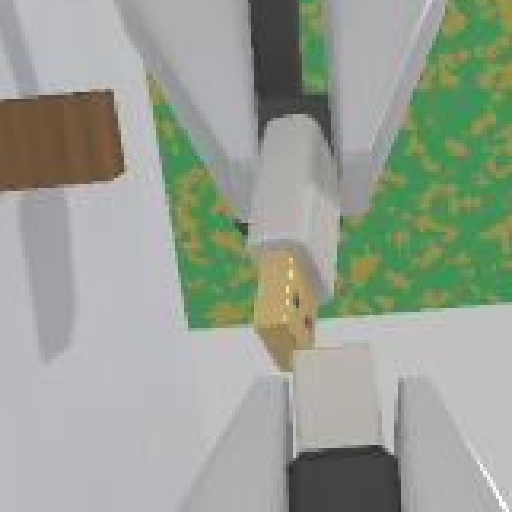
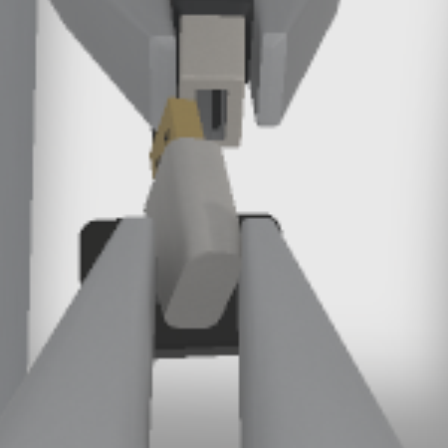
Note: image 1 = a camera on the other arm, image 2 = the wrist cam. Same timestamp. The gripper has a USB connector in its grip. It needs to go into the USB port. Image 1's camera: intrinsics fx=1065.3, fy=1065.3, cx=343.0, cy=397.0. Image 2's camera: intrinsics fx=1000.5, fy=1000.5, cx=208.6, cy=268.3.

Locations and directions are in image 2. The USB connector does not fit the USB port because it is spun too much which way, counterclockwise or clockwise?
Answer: clockwise
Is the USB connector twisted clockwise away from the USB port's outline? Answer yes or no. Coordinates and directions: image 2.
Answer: Yes
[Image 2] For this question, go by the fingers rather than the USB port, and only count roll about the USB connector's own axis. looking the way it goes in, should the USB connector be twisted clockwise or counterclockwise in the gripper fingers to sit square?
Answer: counterclockwise
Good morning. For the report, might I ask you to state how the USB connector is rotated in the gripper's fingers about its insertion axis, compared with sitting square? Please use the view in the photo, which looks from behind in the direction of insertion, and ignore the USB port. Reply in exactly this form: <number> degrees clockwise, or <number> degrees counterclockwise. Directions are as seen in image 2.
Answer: 16 degrees clockwise
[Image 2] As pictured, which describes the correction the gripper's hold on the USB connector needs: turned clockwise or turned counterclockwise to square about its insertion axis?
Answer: It needs to be turned counterclockwise.
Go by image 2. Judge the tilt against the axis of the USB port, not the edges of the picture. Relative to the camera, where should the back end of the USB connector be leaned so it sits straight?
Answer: Away from the camera
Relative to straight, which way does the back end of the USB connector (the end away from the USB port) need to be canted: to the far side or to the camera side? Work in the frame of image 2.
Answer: Far side
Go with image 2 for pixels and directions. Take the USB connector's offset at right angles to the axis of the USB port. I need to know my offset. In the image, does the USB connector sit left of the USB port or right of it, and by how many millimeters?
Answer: Left of it, 6 mm
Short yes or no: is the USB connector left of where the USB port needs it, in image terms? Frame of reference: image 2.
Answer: Yes
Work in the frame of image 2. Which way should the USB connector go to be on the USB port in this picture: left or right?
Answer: right
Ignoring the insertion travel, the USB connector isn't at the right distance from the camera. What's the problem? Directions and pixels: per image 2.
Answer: It's too close to the camera.
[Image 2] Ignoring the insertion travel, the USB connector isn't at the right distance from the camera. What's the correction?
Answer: Move it farther from the camera.
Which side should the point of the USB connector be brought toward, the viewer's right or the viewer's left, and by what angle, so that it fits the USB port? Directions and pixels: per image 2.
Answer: The viewer's right, 9°
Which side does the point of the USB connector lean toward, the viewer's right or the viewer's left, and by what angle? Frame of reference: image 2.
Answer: The viewer's left, 9°
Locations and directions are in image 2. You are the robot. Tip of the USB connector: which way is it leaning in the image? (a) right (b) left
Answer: b
